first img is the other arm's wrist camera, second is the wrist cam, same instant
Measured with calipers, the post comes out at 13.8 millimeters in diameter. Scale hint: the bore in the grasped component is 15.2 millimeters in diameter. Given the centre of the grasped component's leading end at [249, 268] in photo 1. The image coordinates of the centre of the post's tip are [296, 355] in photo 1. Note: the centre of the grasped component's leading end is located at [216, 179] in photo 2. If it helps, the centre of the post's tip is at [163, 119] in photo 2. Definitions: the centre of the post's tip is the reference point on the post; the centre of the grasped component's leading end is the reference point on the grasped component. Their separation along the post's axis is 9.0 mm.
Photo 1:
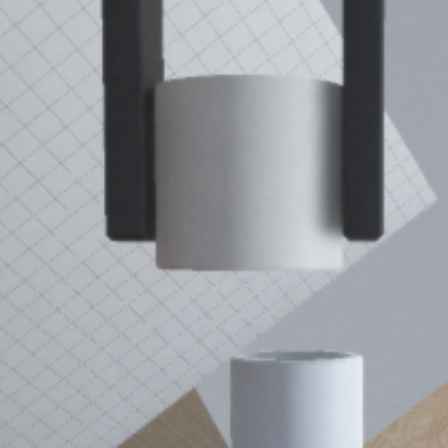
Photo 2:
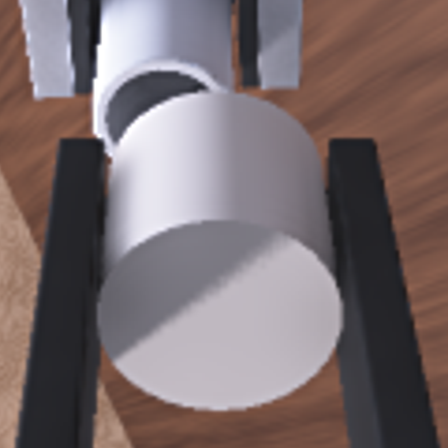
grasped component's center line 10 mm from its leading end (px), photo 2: [217, 249]
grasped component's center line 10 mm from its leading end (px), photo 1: [249, 171]
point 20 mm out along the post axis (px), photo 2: [160, 254]
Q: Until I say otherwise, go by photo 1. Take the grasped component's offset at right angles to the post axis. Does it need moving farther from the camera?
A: No.
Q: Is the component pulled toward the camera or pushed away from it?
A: pushed
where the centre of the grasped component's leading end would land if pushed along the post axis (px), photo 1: [250, 355]
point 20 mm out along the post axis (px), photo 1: [295, 161]
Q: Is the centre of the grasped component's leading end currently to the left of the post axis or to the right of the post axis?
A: left
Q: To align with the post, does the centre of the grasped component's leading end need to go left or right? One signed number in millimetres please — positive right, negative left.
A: 4.9
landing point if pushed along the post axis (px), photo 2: [214, 123]
